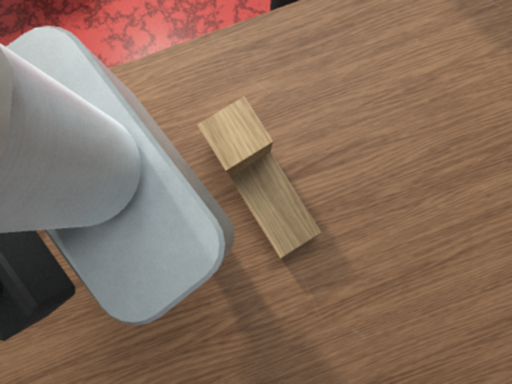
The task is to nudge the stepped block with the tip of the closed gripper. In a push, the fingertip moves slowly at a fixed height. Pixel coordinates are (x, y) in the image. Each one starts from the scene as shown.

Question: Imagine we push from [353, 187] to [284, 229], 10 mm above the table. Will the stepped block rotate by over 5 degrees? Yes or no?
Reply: Yes

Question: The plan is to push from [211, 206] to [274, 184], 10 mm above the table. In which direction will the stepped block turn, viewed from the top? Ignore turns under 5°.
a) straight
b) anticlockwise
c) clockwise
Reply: b

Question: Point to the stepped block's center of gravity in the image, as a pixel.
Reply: [252, 167]

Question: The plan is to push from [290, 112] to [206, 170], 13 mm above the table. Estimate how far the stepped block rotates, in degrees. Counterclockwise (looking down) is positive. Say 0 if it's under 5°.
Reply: 45

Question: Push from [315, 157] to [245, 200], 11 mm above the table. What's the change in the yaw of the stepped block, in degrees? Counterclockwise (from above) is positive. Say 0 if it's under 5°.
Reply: -43

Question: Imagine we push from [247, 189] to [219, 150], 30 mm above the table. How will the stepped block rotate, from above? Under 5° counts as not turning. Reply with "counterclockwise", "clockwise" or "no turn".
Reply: clockwise

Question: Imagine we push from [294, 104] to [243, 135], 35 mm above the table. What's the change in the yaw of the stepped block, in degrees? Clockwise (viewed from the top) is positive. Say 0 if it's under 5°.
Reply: -19

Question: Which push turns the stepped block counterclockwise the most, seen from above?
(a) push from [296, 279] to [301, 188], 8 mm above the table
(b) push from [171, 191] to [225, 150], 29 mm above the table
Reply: (a)

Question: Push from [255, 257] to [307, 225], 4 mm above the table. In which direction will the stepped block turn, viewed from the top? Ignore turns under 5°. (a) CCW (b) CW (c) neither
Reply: a
